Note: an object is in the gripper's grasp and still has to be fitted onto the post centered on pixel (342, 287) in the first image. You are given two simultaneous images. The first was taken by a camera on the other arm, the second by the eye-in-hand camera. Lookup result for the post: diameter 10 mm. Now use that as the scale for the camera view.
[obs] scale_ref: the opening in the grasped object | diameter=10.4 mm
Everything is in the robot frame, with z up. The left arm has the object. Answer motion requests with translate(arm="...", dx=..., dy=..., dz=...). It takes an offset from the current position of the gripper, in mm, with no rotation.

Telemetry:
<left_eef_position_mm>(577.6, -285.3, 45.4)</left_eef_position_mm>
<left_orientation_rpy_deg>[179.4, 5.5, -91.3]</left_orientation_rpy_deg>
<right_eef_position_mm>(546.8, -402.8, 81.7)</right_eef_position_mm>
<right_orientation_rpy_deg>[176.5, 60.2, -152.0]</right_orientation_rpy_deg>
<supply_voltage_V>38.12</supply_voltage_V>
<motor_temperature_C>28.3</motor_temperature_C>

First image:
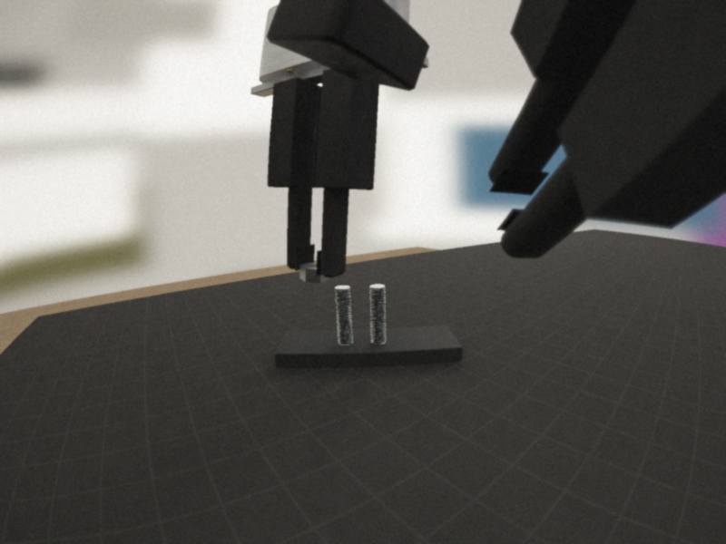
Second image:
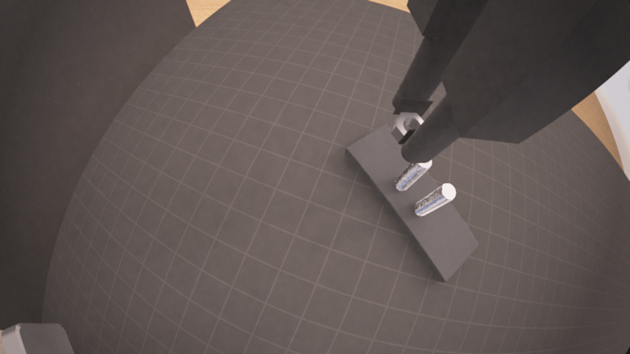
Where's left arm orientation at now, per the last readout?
[179.4, 5.5, -91.3]
